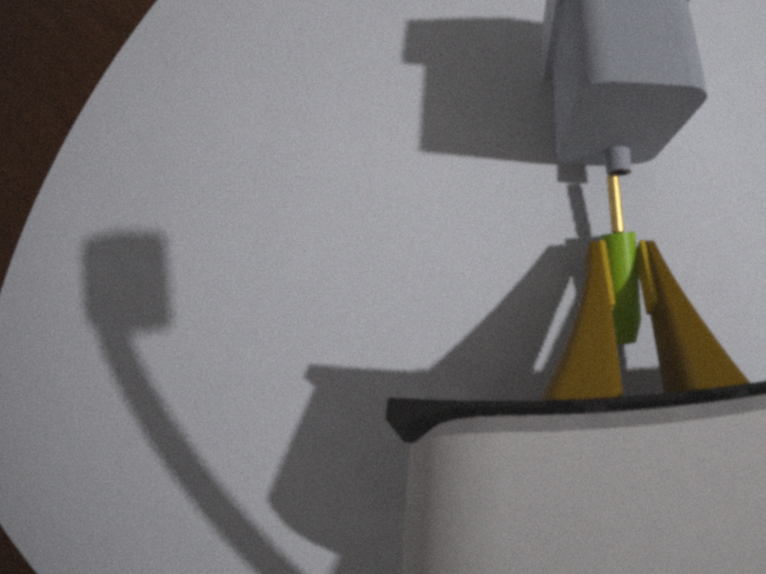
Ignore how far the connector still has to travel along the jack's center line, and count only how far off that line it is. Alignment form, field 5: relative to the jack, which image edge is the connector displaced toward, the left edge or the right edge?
Left edge
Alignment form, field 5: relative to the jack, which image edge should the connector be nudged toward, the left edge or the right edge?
Right edge
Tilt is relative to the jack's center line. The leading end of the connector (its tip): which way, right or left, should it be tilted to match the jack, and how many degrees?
Right, 2°
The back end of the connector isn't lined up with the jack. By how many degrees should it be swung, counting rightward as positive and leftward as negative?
-2°
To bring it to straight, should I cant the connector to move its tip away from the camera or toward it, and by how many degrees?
Tip away from the camera, 9°
